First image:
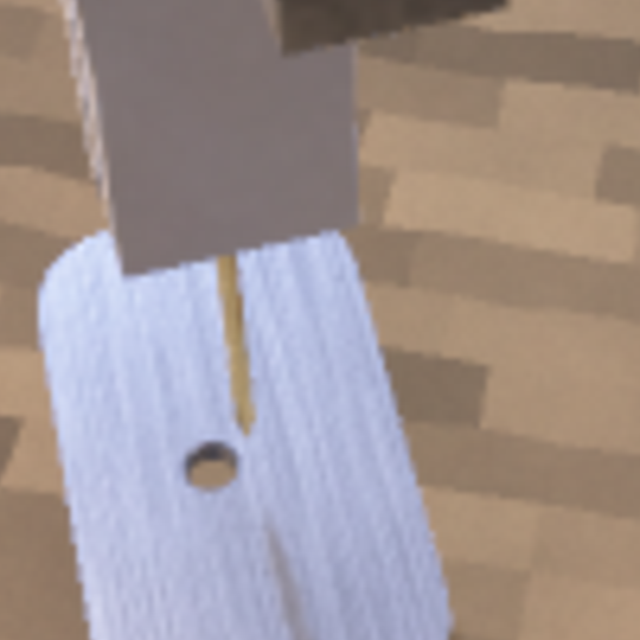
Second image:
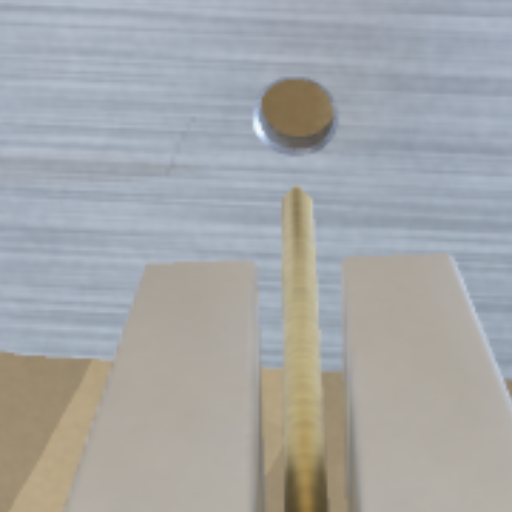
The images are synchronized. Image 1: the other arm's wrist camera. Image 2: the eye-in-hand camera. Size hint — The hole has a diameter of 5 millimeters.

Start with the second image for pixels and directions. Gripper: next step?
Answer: Tilt the grasped pin's tail end 5° to the left, pivoting on its tip. Move the grasped pin 3.5 mm toward the viewer. Then push it straight in.
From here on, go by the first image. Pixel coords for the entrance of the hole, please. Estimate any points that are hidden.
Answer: [211, 466]
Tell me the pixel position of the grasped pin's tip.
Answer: [247, 437]
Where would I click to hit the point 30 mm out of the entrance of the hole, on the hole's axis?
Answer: [193, 268]
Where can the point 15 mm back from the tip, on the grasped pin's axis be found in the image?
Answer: [234, 331]
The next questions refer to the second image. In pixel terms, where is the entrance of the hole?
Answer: [295, 116]
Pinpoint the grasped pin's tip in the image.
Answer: [296, 186]
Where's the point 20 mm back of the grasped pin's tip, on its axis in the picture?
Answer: [300, 325]
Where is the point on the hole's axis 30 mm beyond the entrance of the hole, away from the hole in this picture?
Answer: [251, 330]
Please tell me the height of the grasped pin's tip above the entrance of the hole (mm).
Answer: 3.0 mm
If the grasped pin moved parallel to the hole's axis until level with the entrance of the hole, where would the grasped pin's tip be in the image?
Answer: [299, 168]
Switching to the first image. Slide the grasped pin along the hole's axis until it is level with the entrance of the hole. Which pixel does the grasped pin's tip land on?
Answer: [248, 455]
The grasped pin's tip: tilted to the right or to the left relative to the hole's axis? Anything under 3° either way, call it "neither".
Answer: neither
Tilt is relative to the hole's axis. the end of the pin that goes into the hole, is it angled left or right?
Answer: right
